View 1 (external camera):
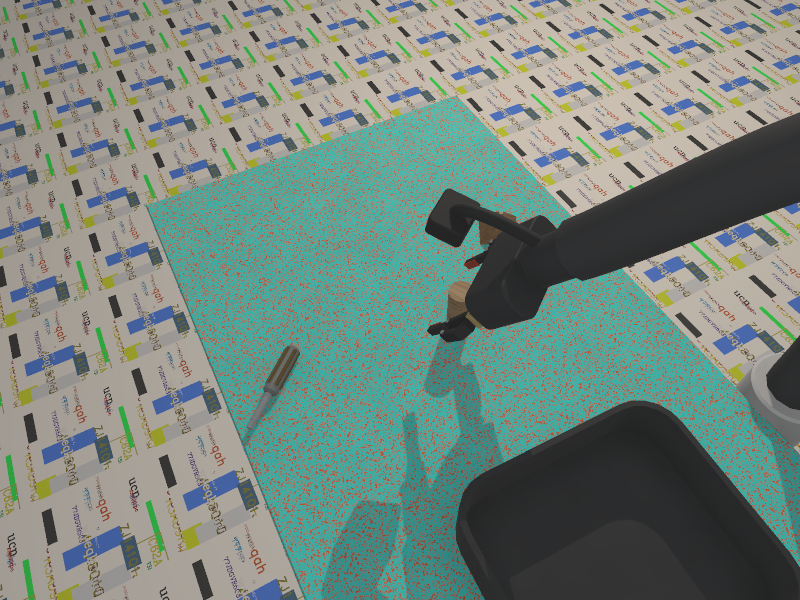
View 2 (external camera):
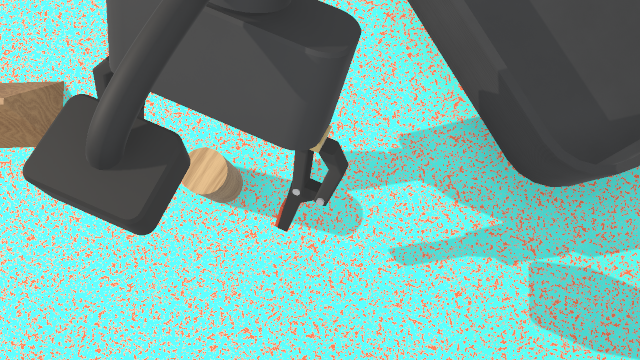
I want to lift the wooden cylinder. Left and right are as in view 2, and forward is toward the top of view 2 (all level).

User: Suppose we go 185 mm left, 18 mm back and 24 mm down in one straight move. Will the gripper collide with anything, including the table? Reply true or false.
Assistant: false
